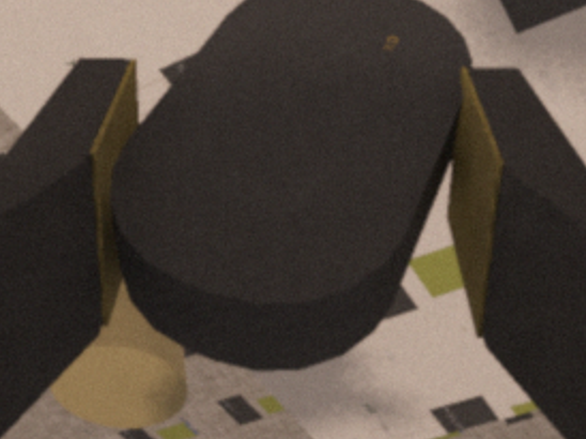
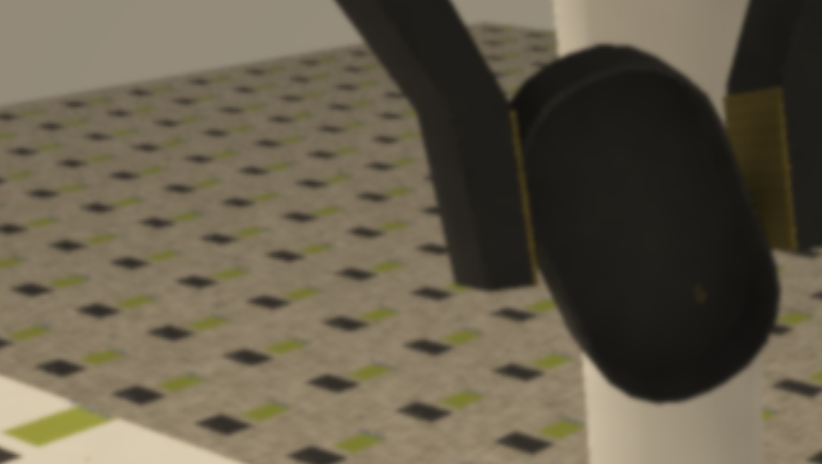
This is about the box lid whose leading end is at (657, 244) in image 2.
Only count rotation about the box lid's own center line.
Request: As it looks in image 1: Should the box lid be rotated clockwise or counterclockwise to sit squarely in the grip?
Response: Counterclockwise

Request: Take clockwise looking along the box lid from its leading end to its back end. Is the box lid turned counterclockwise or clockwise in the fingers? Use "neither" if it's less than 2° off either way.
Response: Counterclockwise

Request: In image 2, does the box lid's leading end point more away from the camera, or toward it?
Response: Toward

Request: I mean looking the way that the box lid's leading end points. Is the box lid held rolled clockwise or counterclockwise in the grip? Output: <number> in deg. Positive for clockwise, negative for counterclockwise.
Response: 22

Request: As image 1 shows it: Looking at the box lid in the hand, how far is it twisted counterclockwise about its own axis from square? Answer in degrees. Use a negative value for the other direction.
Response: -22
